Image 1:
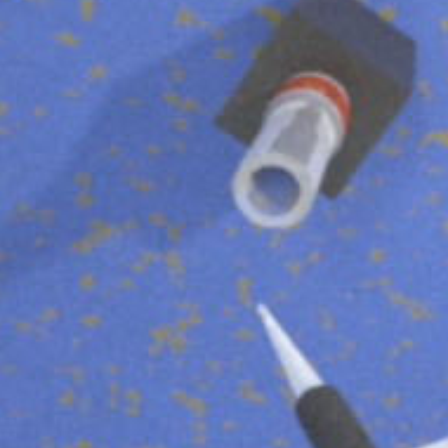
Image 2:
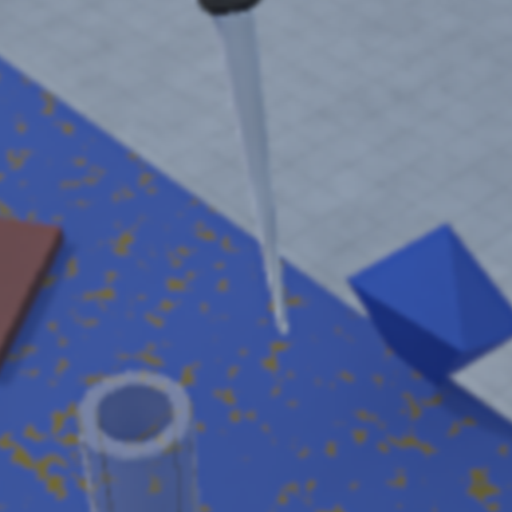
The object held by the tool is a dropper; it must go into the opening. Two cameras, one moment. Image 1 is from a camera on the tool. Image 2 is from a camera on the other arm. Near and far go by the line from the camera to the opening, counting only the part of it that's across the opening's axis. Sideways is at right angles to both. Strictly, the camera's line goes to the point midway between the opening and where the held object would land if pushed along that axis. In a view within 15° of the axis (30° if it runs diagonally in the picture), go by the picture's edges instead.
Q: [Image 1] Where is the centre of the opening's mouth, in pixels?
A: [273, 191]
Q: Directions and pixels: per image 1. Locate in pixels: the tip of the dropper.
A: [260, 307]
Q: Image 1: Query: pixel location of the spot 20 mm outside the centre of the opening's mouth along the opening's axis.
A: [257, 224]
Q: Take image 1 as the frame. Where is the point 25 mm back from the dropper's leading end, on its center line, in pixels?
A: [290, 358]
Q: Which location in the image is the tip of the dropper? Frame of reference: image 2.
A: [283, 331]
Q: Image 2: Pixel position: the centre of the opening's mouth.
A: [134, 412]
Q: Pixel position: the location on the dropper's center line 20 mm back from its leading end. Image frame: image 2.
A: [261, 193]
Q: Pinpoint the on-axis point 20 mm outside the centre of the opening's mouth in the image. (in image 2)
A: [123, 309]
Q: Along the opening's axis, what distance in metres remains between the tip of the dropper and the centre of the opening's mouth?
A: 0.0102 m
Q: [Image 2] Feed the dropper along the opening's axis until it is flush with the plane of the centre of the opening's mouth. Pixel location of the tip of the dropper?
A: [282, 382]
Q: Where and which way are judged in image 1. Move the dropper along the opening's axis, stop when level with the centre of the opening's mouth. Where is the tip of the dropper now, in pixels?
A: [268, 287]
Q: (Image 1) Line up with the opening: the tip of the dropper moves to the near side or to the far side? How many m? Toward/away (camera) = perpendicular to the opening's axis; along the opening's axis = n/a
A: 0.0203 m to the near side
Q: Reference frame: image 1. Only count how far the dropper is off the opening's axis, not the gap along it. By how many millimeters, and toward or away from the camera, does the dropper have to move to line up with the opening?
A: 20.3 mm toward the camera.
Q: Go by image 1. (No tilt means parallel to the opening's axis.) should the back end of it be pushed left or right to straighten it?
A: left
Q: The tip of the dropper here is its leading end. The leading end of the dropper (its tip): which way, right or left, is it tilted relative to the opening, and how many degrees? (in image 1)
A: Left, 19°
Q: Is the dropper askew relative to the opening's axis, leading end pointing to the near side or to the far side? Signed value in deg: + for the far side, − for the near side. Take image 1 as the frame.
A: 10
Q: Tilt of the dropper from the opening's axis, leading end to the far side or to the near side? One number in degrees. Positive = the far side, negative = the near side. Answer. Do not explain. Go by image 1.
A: 10
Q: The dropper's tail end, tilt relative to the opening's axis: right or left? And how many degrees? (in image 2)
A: 7 degrees left
